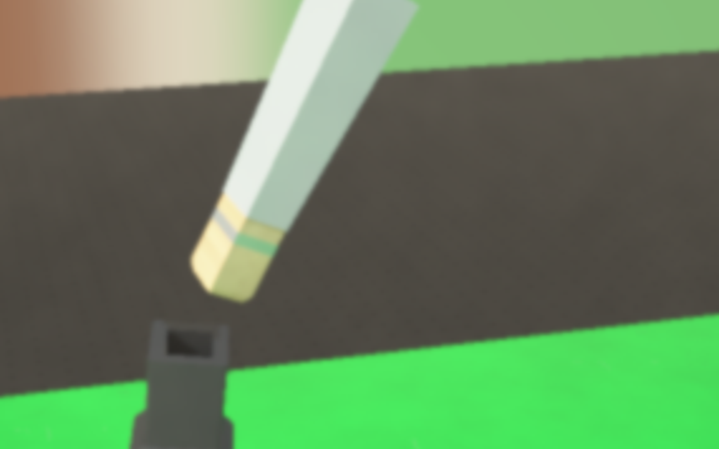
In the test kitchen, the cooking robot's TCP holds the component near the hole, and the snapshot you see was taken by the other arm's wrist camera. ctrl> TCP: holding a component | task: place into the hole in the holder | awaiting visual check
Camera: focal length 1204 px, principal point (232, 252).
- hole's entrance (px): (189, 342)
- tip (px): (217, 285)
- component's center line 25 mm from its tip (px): (330, 58)
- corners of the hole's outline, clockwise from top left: (167, 327), (213, 331), (212, 357), (164, 354)
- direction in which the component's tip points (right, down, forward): [-0.43, 0.86, 0.27]
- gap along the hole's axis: 6.4 mm
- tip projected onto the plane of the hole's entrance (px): (212, 343)
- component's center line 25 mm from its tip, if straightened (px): (237, 35)
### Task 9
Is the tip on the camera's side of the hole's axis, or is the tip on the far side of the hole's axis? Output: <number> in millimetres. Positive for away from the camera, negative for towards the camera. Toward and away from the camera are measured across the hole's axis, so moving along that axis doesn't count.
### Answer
0.2
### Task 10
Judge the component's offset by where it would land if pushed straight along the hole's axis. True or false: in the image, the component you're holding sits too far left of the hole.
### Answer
False
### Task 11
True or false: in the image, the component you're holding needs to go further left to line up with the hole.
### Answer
True
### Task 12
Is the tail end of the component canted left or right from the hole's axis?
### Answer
right
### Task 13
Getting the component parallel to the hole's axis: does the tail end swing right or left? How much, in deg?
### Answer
left, 21°
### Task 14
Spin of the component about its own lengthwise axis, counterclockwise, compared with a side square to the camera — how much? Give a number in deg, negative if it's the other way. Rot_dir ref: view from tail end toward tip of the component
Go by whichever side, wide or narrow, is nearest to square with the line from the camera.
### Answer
29
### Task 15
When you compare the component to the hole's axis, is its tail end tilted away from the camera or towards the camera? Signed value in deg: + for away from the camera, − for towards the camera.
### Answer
4
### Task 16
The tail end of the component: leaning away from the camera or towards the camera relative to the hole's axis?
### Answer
away
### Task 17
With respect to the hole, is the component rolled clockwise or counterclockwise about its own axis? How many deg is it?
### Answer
counterclockwise, 21°
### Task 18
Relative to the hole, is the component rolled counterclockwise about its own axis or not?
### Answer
yes
